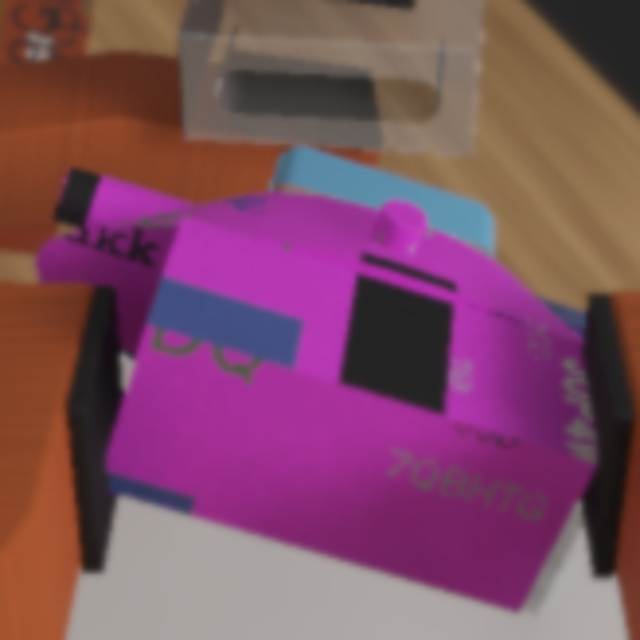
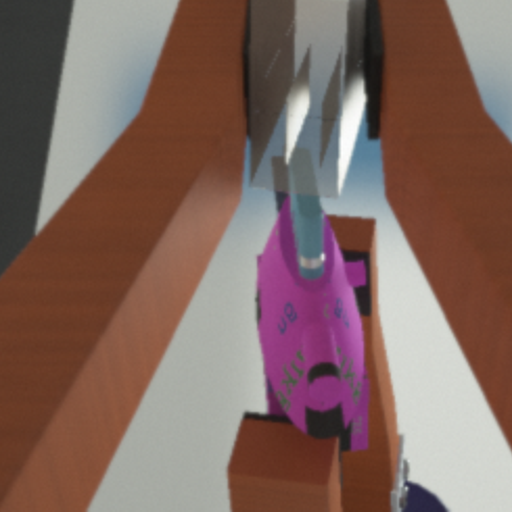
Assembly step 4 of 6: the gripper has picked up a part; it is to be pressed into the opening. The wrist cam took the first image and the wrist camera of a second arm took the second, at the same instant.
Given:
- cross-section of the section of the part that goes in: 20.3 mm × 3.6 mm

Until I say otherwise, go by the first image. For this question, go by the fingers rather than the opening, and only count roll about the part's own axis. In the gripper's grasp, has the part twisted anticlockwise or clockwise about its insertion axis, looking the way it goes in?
Clockwise
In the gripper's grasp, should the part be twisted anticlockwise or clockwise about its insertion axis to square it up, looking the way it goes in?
Anticlockwise
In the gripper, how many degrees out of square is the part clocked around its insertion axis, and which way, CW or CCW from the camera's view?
17° CW
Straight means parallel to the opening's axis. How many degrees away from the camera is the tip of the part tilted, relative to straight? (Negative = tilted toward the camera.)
2°
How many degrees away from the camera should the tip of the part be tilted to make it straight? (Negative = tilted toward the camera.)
-2°
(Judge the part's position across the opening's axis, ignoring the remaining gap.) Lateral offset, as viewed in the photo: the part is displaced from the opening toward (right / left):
Right
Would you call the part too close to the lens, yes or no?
No
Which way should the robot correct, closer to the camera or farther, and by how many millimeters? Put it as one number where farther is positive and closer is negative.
-1 mm
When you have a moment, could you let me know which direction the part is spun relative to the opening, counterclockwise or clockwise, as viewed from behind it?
Clockwise
